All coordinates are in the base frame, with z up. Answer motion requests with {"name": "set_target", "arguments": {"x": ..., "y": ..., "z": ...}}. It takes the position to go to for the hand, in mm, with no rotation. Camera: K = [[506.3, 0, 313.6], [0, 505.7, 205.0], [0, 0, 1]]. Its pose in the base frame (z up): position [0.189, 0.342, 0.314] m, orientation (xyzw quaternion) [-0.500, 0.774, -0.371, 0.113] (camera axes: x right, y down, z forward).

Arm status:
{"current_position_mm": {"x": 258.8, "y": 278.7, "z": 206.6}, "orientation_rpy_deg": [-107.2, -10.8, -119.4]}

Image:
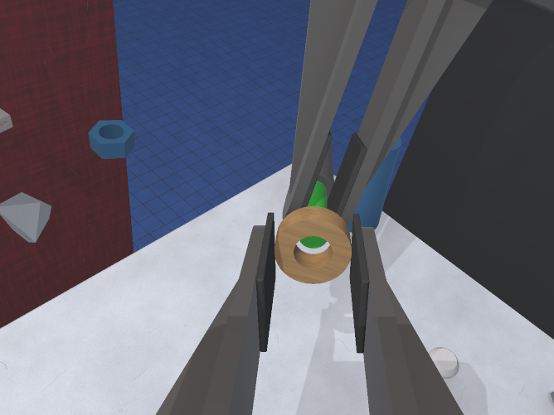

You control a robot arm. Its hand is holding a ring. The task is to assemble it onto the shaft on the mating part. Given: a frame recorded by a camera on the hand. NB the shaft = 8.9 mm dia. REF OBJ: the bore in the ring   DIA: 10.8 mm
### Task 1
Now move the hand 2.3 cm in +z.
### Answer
{"name": "set_target", "arguments": {"x": 258.8, "y": 278.7, "z": 229.6}}
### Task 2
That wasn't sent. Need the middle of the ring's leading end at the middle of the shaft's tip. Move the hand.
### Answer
{"name": "set_target", "arguments": {"x": 260.4, "y": 277.5, "z": 205.5}}
